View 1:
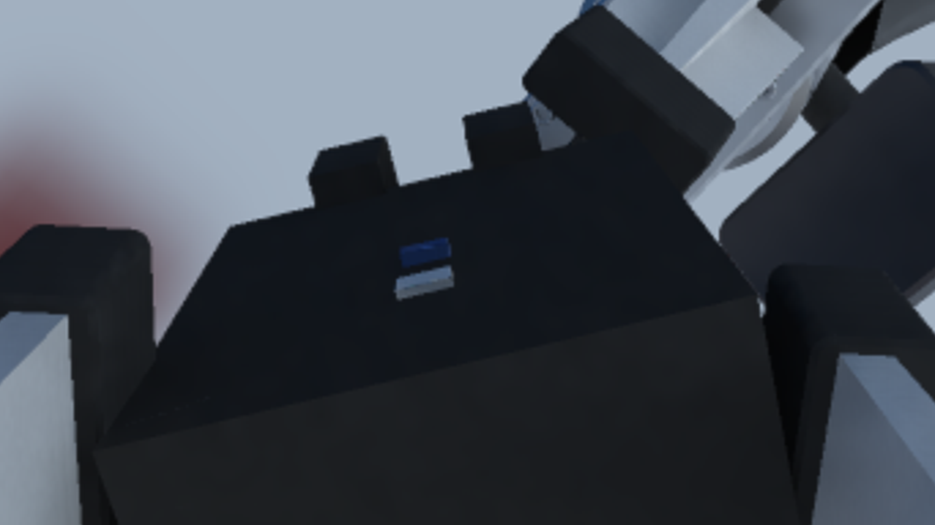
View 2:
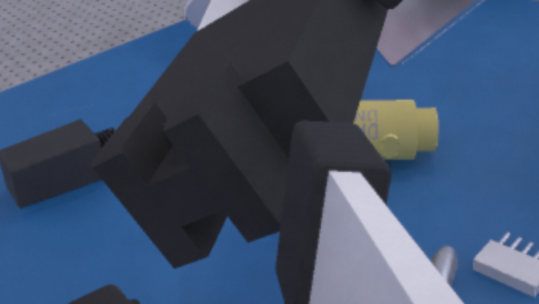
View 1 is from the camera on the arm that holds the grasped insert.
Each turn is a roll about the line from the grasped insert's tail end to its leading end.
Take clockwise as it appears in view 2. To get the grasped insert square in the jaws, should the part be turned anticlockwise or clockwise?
Anticlockwise
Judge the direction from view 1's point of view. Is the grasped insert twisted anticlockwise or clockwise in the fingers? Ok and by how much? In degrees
16.5° anticlockwise
